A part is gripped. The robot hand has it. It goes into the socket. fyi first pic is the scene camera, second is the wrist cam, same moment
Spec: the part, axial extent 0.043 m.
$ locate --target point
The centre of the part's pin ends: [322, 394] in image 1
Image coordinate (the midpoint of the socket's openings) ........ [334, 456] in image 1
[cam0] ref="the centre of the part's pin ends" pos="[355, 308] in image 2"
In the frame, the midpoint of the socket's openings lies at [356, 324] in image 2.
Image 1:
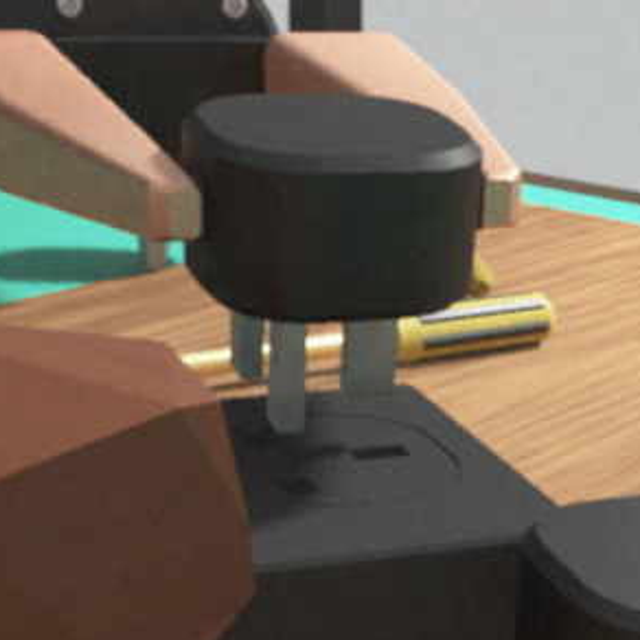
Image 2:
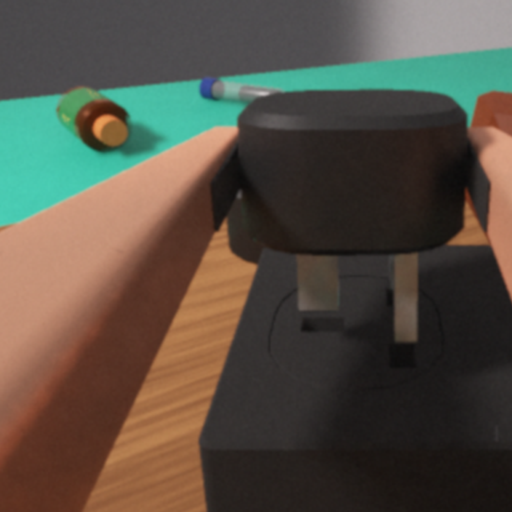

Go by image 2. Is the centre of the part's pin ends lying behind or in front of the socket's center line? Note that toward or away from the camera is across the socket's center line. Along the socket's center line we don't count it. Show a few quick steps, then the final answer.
Image 2: bottom at [355, 308], socket at [356, 324]
Image 1: bottom at [322, 394], socket at [334, 456]
Let g be the gap along the axis, d the offset away from image 2's camera, and s the offset to the right in image 2
s ≈ -0.2 mm
In image 2 it looks 3.3 mm out along the axis: 0.83 g + 0.56 d = 3.3
In image 1 it looks 9.9 mm out along the axis: 0.94 g - 0.32 d - 0.11 s = 9.9
Solving: g = 8.3 mm, d = -6.4 mm
=> in front

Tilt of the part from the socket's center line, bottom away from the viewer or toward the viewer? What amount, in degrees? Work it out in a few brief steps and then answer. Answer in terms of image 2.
If it were straight, the part would be seen about 57° from end-on
It's seen about 63° from end-on
Its tail end leans 63 - 57 = 6° away from the viewer, so its bottom points toward the viewer
=> 6° toward
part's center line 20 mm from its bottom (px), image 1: [327, 274]
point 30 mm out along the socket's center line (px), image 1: [335, 269]
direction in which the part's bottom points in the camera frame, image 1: [-0.09, 0.86, 0.51]
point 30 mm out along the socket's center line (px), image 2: [355, 199]
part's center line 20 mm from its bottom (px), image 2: [354, 216]
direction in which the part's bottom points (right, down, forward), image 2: [0.01, 0.97, 0.24]
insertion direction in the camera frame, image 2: [0.00, 0.94, 0.33]
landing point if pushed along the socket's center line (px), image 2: [355, 342]
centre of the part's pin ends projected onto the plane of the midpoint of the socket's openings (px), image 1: [322, 443]
